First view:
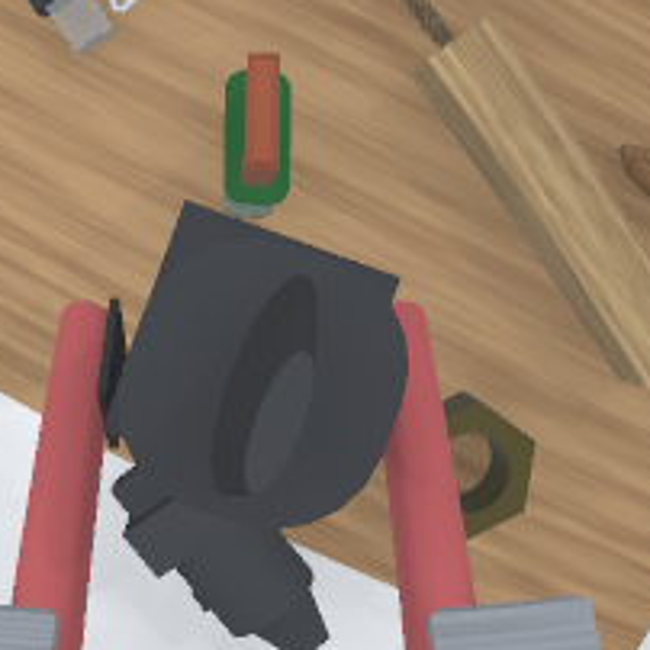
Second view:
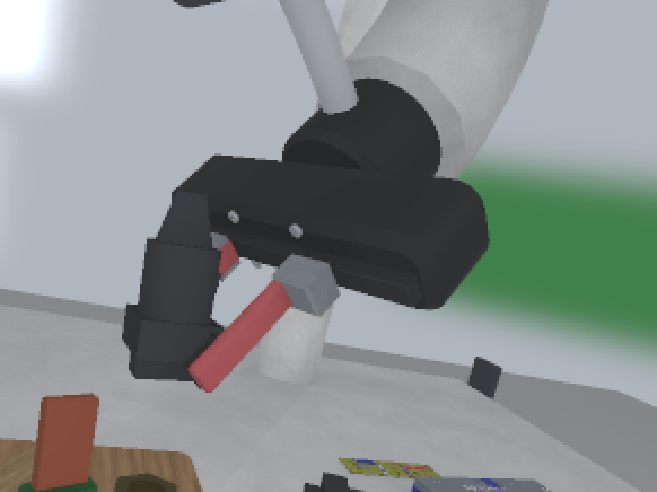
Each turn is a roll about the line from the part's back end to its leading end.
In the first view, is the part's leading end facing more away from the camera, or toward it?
away
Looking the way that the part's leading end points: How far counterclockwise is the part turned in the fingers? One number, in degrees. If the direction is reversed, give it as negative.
-19.9
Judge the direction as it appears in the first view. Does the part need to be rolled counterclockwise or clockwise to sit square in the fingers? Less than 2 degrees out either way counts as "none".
counterclockwise
